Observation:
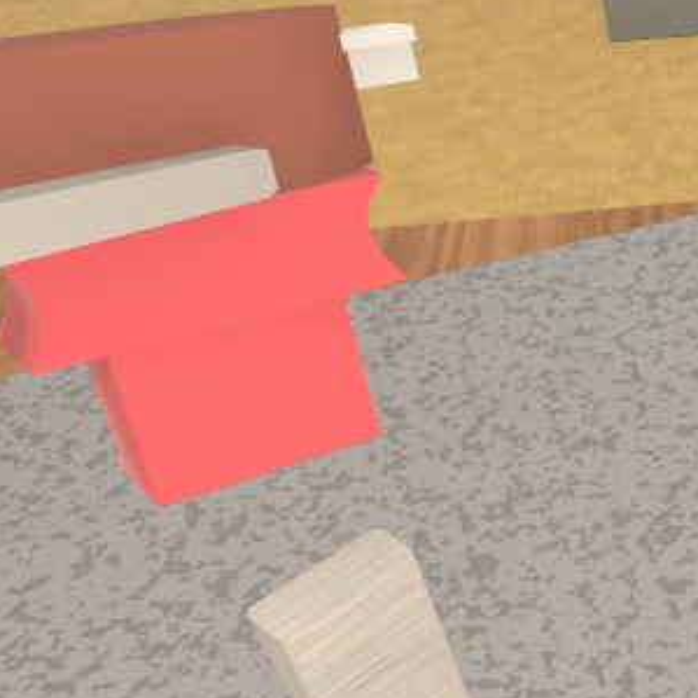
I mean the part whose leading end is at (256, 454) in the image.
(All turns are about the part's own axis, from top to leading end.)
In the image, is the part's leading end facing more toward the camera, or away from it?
Away

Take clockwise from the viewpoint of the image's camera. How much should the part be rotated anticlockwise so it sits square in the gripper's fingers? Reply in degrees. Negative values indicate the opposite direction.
+9

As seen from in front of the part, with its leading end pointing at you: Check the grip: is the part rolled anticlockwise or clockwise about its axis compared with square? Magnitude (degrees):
Anticlockwise, 9°
